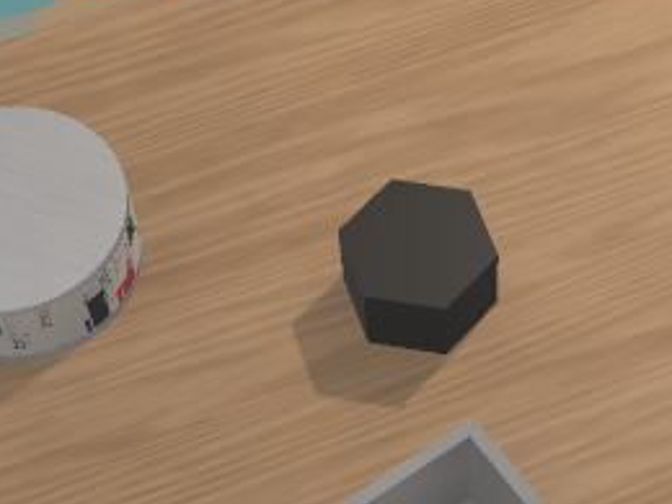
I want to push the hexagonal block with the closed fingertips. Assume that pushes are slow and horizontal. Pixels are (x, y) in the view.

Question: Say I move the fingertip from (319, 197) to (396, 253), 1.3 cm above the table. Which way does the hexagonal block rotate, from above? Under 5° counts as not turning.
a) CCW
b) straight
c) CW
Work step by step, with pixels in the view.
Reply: In the view, it goes mostly right.
The center of mass is at (418, 267).
The push's line passes through the center of mass.
Pushing right, through the center of mass, slides it with almost no turn.
Answer: b
